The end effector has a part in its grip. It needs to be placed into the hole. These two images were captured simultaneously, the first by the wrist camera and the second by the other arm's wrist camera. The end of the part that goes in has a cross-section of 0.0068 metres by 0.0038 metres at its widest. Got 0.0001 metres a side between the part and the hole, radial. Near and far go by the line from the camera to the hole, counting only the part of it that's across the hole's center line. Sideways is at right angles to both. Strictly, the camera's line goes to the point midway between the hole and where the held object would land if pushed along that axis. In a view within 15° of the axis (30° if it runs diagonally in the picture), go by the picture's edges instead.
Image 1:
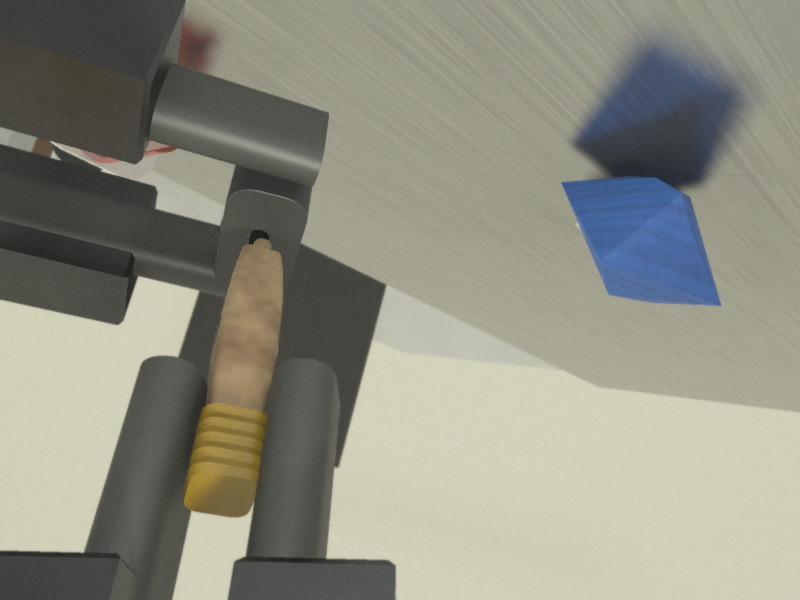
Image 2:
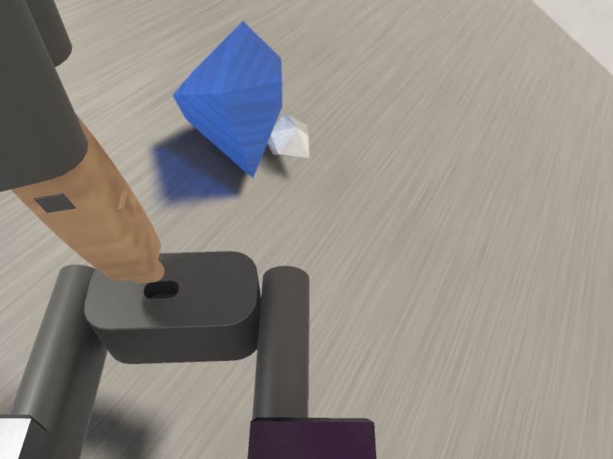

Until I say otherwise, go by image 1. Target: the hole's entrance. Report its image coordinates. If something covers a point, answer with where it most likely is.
(258, 240)

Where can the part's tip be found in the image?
(260, 250)

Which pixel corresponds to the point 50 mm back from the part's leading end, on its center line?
(232, 425)

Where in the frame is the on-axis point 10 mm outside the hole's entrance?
(251, 274)

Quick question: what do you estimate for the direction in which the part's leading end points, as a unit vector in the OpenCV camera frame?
[-0.06, -0.63, 0.77]

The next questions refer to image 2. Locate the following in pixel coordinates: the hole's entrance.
(161, 289)

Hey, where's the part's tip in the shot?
(148, 275)

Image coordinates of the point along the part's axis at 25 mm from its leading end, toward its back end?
(78, 191)

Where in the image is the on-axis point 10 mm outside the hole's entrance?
(149, 261)

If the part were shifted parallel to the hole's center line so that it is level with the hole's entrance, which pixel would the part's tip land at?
(153, 286)

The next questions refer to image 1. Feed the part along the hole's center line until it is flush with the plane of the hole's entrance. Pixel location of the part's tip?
(263, 236)

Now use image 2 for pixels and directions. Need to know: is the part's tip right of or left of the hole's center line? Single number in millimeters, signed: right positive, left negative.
-1

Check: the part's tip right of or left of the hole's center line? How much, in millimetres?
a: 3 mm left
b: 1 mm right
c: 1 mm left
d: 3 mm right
c

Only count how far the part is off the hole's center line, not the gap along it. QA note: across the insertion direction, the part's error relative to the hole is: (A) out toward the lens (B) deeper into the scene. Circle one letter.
B

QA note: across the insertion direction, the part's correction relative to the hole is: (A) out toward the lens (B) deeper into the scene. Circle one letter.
A

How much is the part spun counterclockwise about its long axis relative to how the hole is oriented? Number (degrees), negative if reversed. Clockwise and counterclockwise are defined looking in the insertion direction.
-2.5

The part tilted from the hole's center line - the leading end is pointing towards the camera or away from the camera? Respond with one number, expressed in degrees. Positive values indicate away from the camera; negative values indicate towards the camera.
-6.5

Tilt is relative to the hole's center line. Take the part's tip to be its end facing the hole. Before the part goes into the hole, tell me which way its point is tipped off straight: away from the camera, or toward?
Toward

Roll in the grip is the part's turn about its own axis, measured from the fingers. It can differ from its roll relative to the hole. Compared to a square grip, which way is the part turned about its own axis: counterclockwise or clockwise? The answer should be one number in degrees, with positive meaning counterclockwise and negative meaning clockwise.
-20.0
